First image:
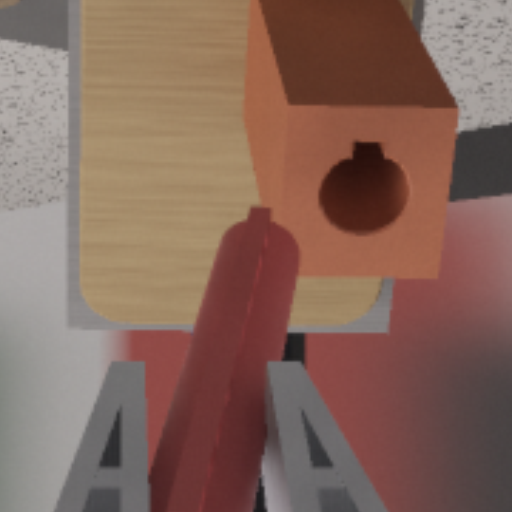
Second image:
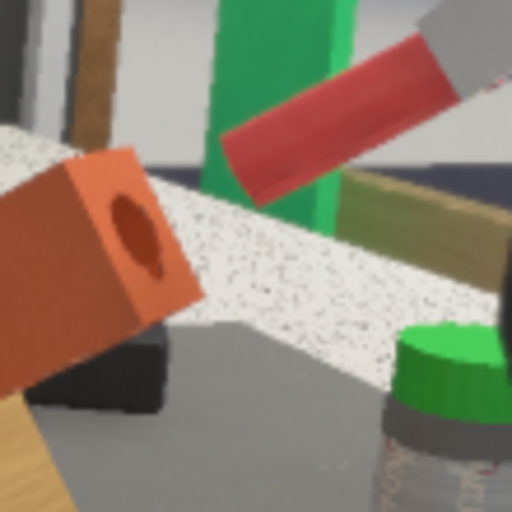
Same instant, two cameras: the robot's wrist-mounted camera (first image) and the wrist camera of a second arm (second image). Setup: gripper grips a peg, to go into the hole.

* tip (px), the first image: [259, 254]
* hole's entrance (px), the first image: [365, 194]
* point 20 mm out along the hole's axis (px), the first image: [390, 264]
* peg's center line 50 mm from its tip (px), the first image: [203, 480]
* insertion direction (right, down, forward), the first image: [0.00, -0.41, 0.91]
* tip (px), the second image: [237, 167]
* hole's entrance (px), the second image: [137, 231]
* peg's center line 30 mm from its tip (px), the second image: [402, 80]
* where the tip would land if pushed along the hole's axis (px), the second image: [172, 202]
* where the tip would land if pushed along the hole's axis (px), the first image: [250, 210]
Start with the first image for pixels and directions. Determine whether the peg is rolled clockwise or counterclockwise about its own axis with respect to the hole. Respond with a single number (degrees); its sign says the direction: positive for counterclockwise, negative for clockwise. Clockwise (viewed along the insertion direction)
1
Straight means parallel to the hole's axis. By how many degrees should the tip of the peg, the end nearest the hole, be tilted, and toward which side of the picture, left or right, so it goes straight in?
11° to the left
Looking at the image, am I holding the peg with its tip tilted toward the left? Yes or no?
No
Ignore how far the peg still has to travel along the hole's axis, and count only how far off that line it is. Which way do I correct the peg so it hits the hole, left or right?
right
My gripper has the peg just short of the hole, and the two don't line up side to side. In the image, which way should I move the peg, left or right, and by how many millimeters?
Right, 16.6 mm
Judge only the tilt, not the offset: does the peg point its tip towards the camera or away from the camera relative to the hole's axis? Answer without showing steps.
away
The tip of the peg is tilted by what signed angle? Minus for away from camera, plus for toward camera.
-4°
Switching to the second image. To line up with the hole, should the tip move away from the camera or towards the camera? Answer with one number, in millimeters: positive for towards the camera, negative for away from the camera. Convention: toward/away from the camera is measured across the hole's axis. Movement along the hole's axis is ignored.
16.7
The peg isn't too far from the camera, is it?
Yes, it is.
